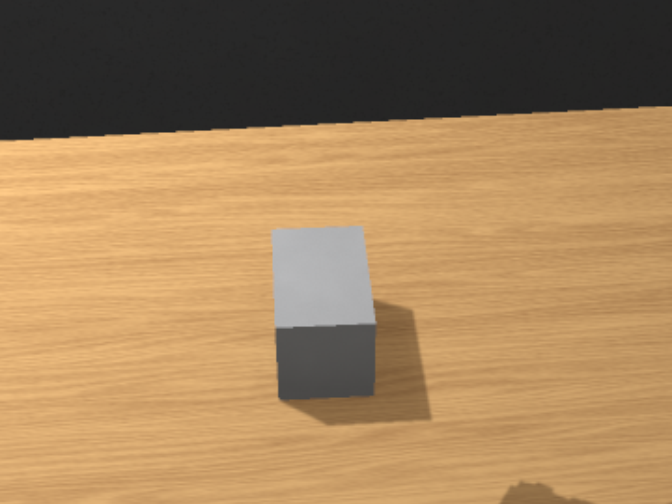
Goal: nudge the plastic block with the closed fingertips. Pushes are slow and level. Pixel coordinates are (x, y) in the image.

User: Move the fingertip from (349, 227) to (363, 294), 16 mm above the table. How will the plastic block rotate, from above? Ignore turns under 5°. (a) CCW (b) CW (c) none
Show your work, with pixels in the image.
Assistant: In the image, it goes mostly down.
The center of mass is at (321, 310). Projected to the push's height, it's at (322, 321).
The push's line passes right of the center of mass.
Pushing down, right of the center of mass, turns it clockwise.
Answer: b
